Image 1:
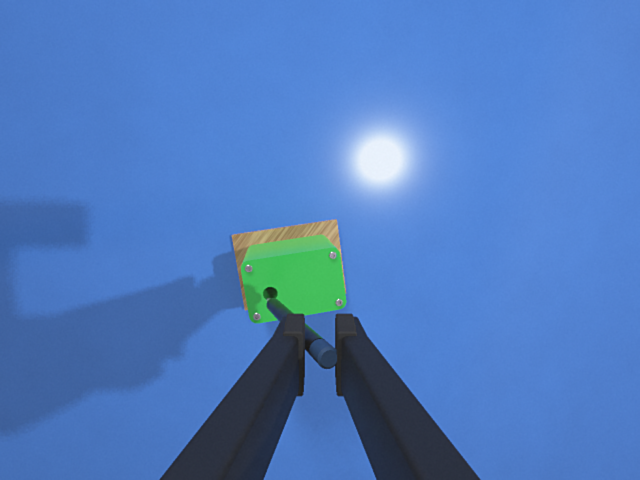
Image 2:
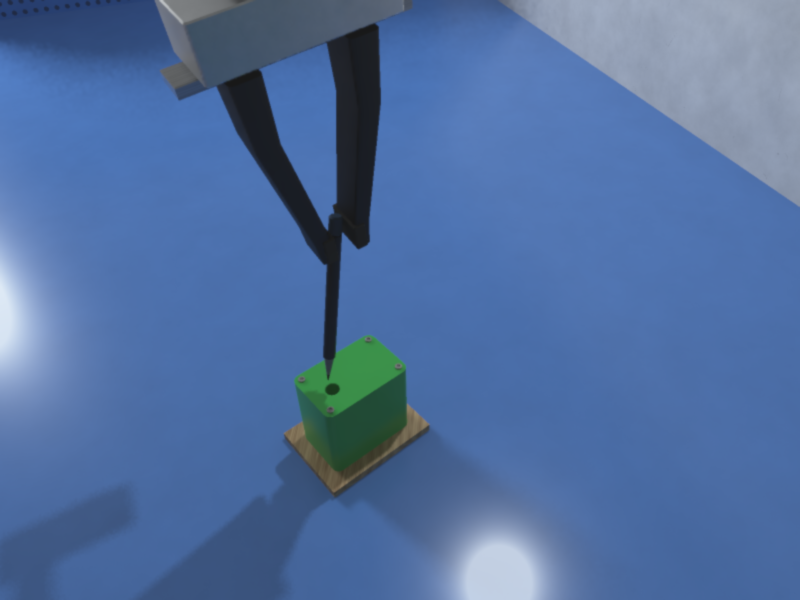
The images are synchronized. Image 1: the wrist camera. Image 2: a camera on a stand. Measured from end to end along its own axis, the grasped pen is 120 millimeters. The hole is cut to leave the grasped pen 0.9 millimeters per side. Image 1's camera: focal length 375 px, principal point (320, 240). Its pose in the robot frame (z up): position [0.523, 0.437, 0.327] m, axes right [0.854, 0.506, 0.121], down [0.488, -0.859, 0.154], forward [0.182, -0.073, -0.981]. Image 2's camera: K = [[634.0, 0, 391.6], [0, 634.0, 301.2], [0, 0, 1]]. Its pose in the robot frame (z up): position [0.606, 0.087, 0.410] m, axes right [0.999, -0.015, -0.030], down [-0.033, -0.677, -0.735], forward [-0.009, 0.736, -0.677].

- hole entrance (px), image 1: (270, 294)
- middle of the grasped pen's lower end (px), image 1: (267, 298)
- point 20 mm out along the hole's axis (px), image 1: (269, 303)
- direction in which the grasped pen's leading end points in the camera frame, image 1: [-0.32, -0.03, 0.95]
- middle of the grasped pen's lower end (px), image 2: (328, 379)
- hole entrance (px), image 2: (332, 389)
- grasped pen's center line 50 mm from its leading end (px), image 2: (331, 317)
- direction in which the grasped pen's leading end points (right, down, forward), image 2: [-0.09, 0.86, 0.51]
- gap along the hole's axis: 10.9 mm
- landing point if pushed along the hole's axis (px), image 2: (329, 390)
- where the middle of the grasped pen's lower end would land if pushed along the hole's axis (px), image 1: (267, 294)
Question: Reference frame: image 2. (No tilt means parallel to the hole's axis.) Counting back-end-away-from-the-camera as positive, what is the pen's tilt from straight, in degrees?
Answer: 10 degrees
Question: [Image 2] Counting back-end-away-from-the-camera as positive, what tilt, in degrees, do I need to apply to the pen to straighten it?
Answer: -10 degrees
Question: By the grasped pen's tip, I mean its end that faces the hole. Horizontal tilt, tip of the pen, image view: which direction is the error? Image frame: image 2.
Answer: Left
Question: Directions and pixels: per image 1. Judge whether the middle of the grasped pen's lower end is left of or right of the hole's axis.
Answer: left
